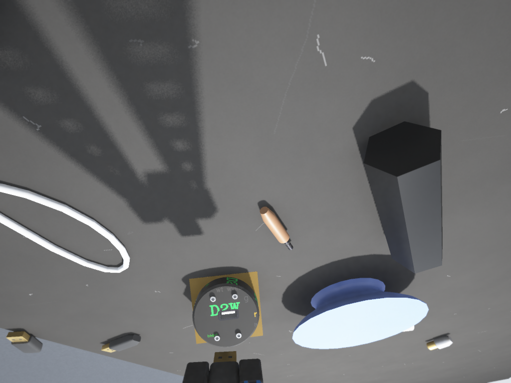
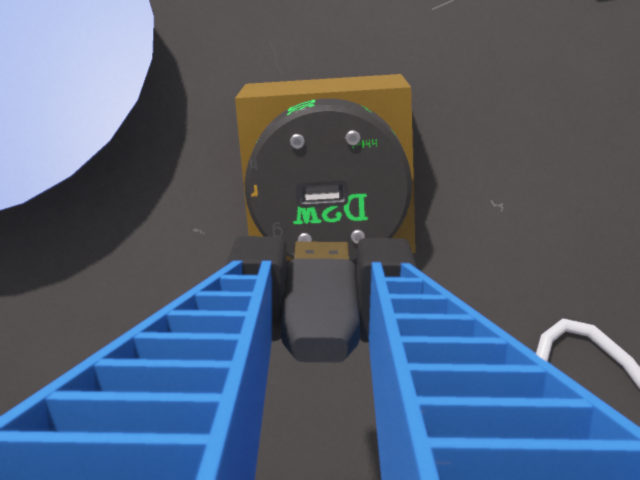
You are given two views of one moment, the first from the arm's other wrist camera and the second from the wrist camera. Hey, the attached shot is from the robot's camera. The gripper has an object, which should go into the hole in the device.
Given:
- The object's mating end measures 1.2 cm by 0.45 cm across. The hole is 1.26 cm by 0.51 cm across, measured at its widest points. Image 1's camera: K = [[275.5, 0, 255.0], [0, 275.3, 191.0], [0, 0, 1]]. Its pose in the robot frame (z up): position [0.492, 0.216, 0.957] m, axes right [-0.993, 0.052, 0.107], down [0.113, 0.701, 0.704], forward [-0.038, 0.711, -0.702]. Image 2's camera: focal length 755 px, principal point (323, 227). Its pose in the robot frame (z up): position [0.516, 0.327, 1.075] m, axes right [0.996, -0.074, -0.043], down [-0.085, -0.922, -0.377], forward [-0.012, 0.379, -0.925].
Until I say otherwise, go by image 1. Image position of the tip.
(225, 355)
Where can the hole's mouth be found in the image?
(228, 314)
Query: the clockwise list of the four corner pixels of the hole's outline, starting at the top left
(219, 312), (236, 310), (237, 317), (219, 319)
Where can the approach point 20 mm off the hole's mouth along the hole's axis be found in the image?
(227, 330)
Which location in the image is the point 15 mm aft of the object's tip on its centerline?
(224, 372)
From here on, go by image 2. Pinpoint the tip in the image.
(321, 250)
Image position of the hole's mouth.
(322, 194)
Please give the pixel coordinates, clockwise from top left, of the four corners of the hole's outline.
(299, 187), (343, 184), (344, 201), (300, 204)
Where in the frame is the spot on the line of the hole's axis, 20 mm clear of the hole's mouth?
(321, 215)
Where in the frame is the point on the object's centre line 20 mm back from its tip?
(321, 291)
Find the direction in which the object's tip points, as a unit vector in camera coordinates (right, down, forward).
[0.00, -0.40, 0.92]
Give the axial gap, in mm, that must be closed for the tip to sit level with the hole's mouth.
44.5 mm
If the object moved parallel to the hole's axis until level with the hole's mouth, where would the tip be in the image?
(322, 196)
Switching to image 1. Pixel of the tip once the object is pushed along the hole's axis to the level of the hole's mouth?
(228, 313)
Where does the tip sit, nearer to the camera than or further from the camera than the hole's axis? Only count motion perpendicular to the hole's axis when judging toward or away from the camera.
nearer
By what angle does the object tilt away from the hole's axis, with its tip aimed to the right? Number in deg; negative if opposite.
0
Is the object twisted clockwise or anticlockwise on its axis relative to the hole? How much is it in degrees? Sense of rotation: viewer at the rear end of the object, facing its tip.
clockwise, 4°
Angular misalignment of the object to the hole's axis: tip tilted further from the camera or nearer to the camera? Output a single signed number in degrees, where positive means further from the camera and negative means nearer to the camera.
5
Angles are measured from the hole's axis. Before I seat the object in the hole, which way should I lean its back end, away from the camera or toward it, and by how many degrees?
Away from the camera, by 5 degrees.
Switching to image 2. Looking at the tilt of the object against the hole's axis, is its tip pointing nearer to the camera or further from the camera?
nearer
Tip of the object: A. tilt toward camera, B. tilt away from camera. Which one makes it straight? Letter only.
B
